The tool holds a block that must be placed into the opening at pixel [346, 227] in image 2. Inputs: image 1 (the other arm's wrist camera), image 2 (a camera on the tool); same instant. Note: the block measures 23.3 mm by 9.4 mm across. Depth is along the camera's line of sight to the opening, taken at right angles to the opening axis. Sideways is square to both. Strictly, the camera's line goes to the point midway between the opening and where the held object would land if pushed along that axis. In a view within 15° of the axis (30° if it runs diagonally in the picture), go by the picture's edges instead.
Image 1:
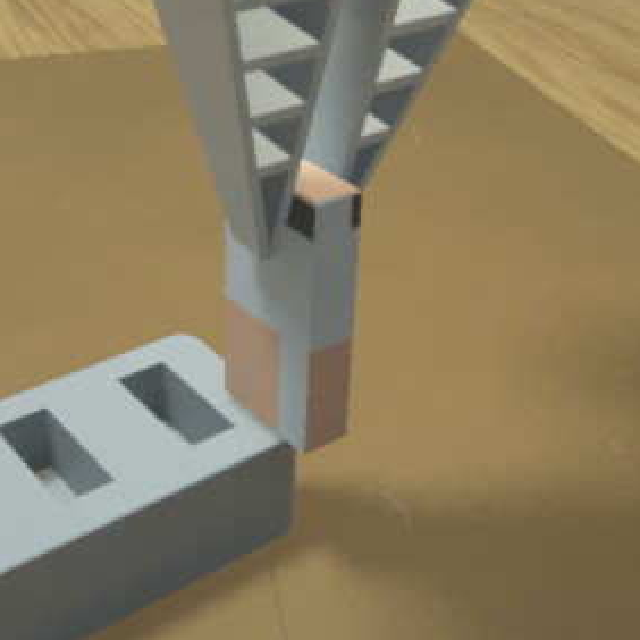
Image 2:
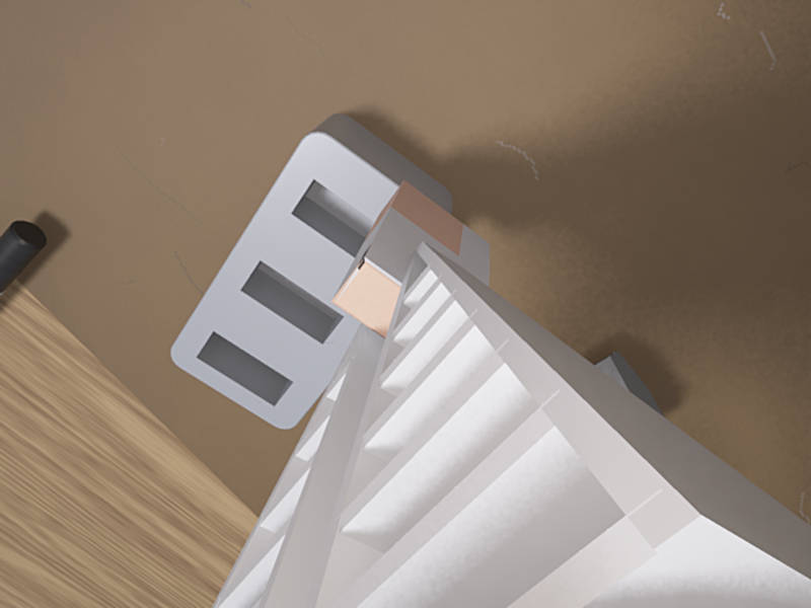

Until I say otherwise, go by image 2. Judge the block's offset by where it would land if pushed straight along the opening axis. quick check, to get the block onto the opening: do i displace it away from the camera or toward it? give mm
away from the camera, 8 mm
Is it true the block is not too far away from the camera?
Yes
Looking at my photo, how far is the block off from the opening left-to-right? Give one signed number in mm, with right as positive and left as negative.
+18 mm
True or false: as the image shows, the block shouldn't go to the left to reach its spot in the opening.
False
